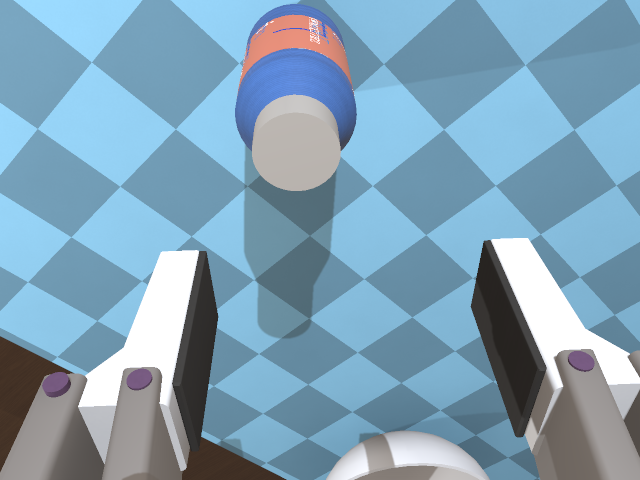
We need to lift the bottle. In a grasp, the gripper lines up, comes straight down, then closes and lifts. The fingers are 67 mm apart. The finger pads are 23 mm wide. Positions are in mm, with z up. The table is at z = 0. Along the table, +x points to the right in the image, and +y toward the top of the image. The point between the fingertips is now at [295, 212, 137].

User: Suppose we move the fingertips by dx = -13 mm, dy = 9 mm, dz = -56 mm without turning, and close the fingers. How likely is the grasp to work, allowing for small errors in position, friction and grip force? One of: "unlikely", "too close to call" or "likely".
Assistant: likely

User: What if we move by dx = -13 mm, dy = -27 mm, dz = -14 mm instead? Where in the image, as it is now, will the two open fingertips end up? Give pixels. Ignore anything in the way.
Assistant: [183, 319] and [405, 310]

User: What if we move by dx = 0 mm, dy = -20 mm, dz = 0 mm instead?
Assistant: [221, 337] and [464, 328]

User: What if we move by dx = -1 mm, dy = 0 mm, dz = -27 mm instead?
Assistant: [218, 221] and [448, 212]

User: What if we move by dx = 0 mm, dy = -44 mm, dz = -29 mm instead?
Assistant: [237, 322] and [433, 314]

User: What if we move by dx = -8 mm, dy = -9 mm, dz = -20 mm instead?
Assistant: [195, 260] and [425, 251]

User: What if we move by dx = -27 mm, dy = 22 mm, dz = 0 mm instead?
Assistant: [84, 214] and [378, 203]
